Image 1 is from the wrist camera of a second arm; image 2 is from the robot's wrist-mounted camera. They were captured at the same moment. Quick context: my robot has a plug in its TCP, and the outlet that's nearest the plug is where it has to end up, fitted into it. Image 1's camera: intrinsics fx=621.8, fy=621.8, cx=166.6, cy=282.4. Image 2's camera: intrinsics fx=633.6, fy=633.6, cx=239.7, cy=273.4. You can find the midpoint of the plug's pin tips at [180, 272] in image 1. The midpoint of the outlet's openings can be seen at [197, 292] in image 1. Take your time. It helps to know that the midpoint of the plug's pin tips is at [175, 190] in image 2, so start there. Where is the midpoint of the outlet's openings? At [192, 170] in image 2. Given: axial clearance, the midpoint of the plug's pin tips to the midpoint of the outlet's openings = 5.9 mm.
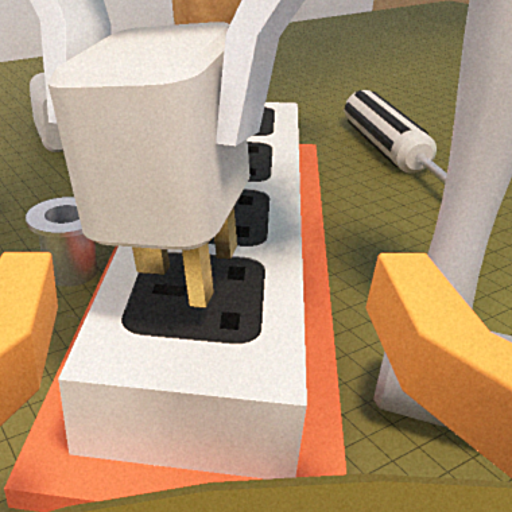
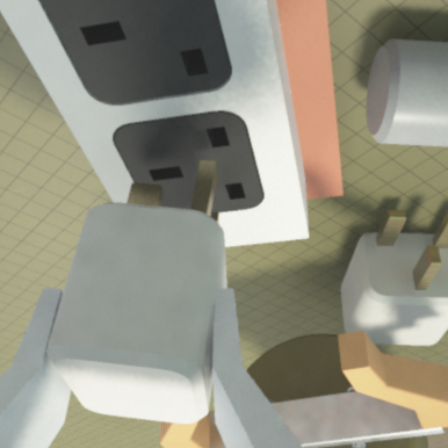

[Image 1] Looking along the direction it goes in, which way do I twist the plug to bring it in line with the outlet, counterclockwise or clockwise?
Twist it 11° counterclockwise.
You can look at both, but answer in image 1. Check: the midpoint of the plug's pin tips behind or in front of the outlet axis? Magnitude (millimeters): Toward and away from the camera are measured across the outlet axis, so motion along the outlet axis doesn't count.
0 mm
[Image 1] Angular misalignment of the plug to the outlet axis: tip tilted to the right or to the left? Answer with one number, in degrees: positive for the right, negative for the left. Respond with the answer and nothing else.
7
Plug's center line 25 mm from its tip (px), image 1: [167, 184]
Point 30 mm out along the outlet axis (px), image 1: [199, 188]
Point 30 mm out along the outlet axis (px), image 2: [187, 264]
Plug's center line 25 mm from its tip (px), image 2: [158, 270]
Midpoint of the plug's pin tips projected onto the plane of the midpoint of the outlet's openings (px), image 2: [176, 172]
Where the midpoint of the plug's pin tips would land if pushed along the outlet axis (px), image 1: [180, 291]
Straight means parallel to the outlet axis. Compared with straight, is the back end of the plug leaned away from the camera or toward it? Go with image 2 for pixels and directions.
Away from the camera
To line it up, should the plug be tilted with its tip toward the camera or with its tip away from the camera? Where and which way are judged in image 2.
Tilt it 3° with its tip away from the camera.
